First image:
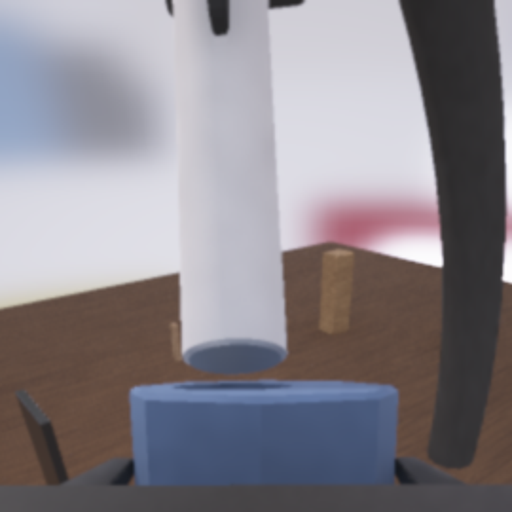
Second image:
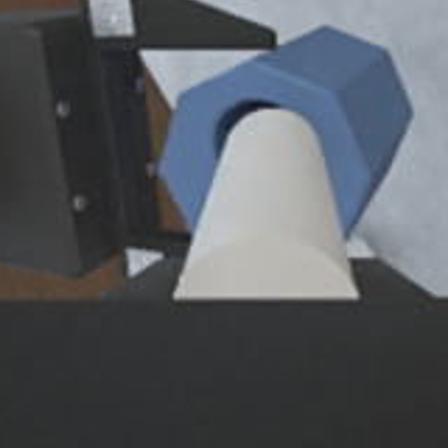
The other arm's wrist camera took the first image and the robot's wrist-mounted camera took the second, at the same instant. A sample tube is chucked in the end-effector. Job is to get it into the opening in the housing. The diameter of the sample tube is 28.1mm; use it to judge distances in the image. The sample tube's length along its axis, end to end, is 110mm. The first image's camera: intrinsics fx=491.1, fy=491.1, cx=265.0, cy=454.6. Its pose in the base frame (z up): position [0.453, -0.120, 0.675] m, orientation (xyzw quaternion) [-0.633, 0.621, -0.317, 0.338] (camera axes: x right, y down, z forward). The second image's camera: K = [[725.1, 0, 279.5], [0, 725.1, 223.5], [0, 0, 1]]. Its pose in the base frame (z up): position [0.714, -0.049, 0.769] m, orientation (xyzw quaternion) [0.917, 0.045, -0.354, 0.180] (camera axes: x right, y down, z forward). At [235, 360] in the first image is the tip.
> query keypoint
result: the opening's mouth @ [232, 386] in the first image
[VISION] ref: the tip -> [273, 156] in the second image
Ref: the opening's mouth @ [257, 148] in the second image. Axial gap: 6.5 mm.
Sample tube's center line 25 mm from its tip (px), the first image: [231, 273]
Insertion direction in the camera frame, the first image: [0.01, 0.98, 0.19]
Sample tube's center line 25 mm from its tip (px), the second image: [272, 178]
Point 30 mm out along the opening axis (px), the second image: [218, 179]
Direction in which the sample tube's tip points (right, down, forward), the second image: [0.00, -0.31, 0.95]
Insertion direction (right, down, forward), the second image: [0.31, -0.36, 0.88]
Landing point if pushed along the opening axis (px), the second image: [280, 150]
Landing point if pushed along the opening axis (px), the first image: [235, 384]
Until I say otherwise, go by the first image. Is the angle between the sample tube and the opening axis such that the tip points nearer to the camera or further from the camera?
Nearer
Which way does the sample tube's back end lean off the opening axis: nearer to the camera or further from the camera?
Further
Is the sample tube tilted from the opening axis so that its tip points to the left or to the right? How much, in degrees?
1.3° right
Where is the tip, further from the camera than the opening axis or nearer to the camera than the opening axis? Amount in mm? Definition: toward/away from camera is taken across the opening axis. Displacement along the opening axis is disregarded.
7.2 mm further
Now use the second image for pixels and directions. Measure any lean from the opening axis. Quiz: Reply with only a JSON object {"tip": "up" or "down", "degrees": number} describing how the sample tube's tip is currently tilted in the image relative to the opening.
{"tip": "down", "degrees": 3.8}
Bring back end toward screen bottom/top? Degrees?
Toward screen bottom, 3.8°
